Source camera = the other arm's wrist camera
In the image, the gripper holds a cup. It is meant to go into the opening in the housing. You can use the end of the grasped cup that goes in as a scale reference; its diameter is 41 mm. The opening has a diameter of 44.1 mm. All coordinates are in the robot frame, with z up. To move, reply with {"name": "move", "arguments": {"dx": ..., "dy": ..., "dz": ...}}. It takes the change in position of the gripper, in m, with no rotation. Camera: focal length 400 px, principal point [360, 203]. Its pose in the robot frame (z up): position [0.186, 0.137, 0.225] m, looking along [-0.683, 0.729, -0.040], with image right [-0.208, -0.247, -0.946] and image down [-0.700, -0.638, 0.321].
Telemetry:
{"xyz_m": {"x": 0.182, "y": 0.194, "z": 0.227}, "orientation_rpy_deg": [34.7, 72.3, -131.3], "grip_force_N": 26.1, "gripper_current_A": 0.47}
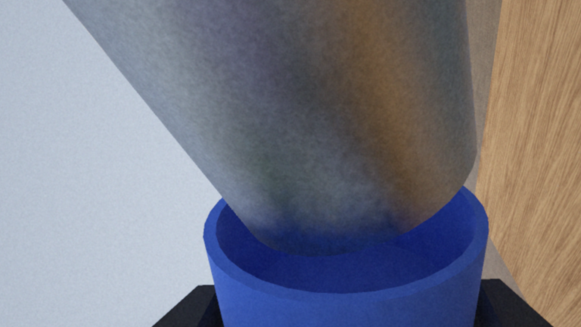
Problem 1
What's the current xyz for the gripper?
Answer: {"x": 0.182, "y": 0.194, "z": 0.227}

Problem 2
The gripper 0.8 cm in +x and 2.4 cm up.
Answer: {"name": "move", "arguments": {"dx": 0.008, "dy": 0.000, "dz": 0.024}}

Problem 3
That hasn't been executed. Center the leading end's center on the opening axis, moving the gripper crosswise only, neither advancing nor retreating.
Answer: {"name": "move", "arguments": {"dx": 0.001, "dy": -0.002, "dz": 0.002}}
